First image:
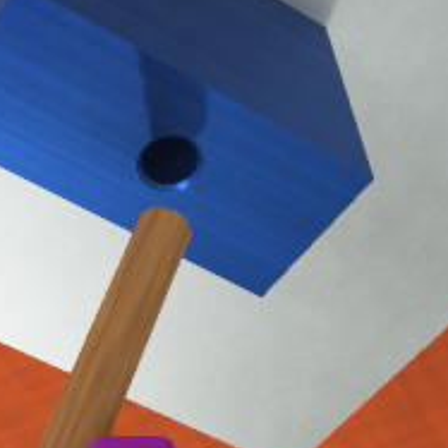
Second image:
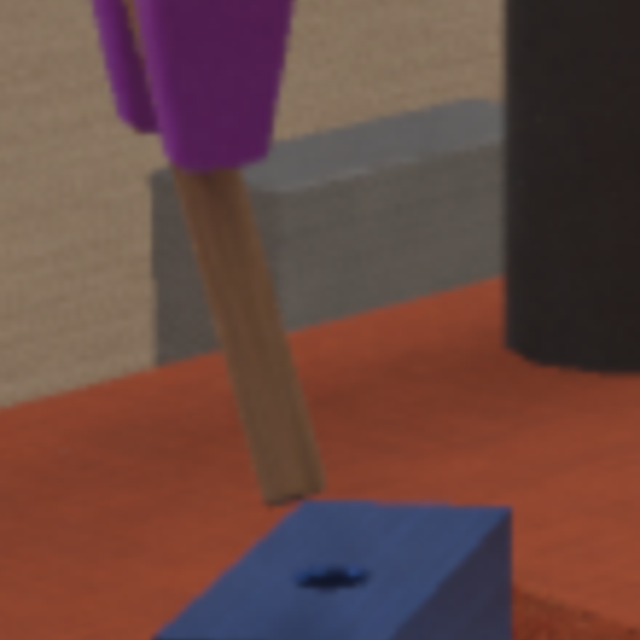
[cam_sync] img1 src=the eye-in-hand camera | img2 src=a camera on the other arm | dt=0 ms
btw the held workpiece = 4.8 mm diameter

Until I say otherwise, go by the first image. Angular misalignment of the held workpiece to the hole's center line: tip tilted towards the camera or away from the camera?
towards

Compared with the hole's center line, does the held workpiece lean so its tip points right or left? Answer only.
right

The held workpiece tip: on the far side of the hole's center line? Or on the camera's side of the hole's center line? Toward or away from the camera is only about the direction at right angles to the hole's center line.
far side

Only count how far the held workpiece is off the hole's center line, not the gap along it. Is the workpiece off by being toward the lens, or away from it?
Away from the lens, 2.2 mm.

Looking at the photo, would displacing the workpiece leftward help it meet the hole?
No

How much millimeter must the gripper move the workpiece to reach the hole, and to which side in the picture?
1.0 mm to the right
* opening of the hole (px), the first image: (170, 164)
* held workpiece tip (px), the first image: (166, 224)
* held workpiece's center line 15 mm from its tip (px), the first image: (112, 351)
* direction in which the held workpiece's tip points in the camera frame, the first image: [0.36, -0.74, 0.57]
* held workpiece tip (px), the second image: (297, 499)
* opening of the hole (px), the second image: (331, 577)
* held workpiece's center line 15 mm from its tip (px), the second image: (242, 300)
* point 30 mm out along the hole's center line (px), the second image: (325, 167)
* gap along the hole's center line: 6.0 mm
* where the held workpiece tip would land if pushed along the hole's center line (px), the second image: (298, 578)
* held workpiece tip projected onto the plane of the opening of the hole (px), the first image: (161, 185)
